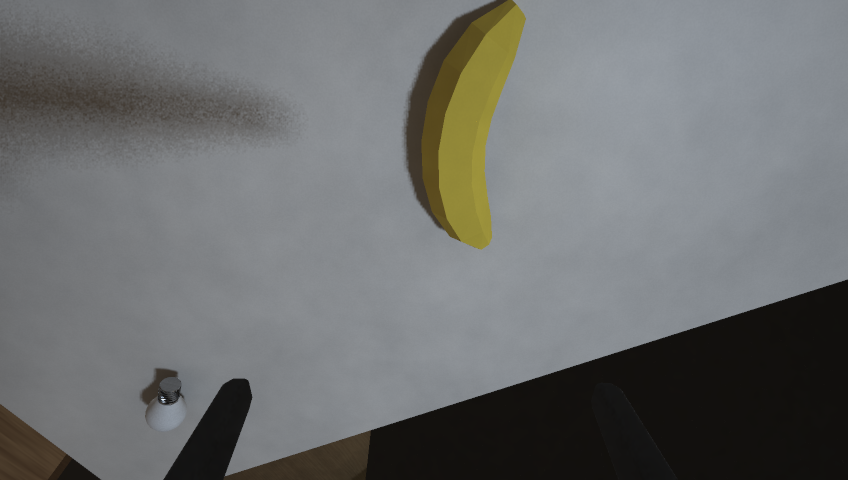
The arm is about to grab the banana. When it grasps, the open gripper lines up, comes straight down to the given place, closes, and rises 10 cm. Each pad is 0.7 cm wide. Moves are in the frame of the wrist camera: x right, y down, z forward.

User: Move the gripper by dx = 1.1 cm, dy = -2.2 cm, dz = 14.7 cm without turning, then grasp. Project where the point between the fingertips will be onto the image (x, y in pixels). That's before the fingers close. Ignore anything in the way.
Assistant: (446, 251)

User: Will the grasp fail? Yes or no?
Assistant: Yes

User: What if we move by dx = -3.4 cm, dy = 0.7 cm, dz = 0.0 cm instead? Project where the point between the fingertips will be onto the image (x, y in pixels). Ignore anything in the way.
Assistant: (236, 428)

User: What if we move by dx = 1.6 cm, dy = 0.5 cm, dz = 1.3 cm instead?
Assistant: (499, 394)

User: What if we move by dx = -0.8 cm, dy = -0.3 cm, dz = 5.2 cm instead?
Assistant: (395, 321)
